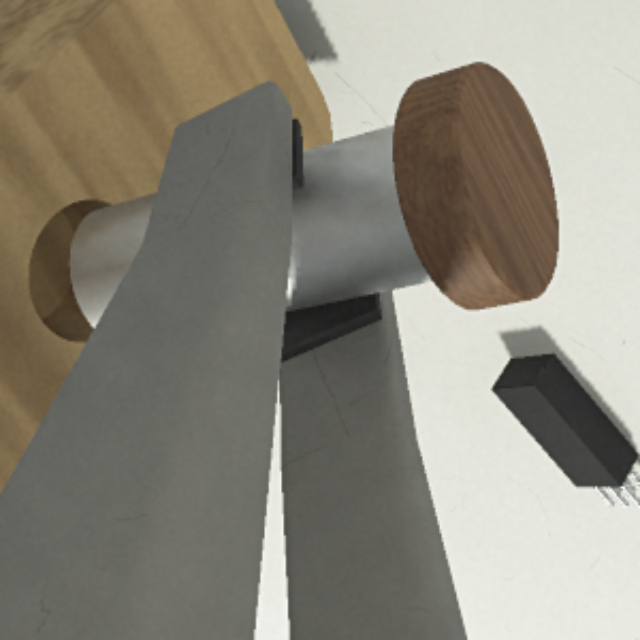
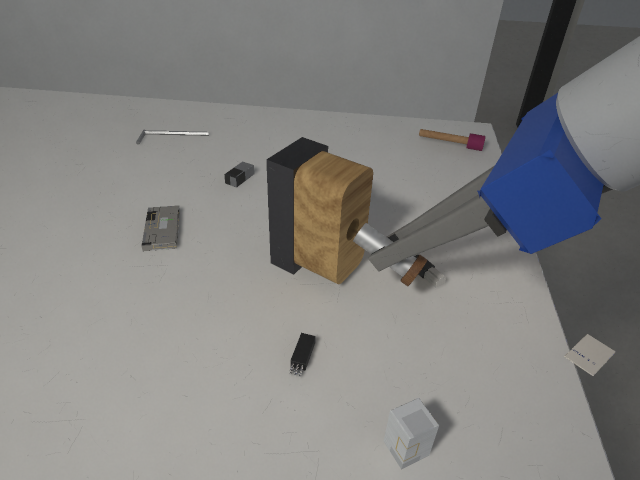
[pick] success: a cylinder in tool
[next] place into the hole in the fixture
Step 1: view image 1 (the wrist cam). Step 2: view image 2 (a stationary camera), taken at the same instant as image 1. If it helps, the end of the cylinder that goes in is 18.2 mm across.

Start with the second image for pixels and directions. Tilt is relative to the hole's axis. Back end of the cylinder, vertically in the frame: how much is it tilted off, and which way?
12°, down
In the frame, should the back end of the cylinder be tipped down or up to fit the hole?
up
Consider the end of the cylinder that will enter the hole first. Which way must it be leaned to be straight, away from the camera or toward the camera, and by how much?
Away from the camera, 16°
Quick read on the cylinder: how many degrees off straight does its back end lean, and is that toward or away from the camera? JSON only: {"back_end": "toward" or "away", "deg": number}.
{"back_end": "away", "deg": 16}
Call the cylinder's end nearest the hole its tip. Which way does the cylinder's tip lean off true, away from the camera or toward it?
Toward
